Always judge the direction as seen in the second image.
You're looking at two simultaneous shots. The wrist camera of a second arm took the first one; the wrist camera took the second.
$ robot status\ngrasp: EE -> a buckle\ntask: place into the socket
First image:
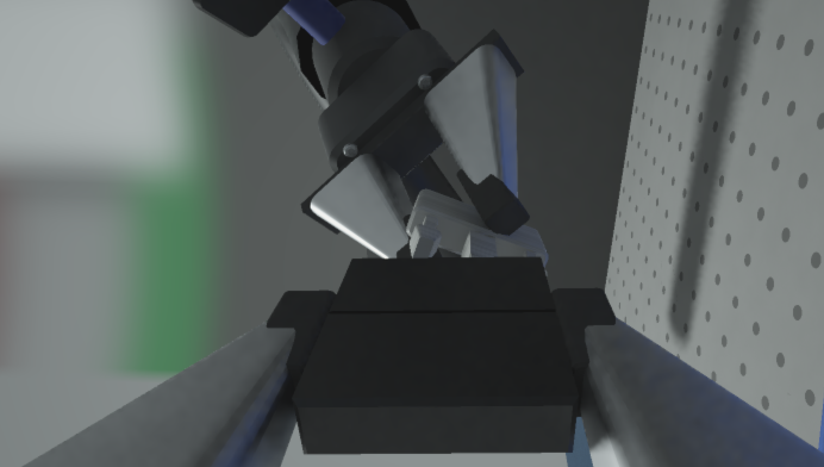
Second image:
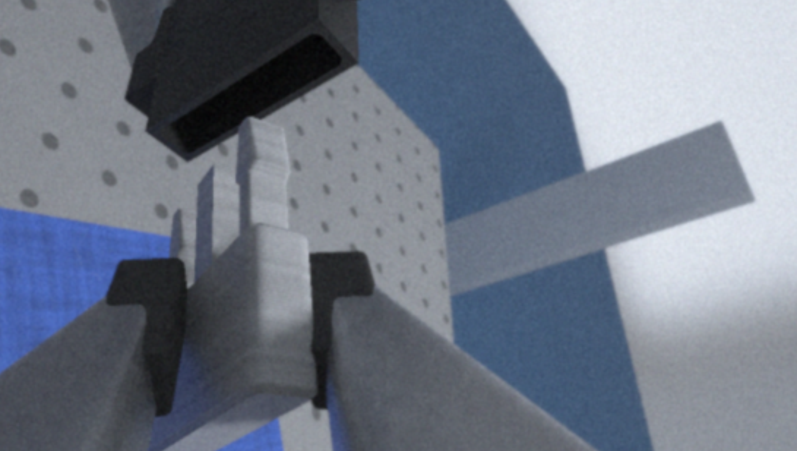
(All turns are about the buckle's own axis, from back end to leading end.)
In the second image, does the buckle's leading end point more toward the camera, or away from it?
Away
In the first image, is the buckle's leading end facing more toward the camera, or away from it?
Toward
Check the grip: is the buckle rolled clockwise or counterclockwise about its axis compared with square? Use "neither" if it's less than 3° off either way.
Clockwise
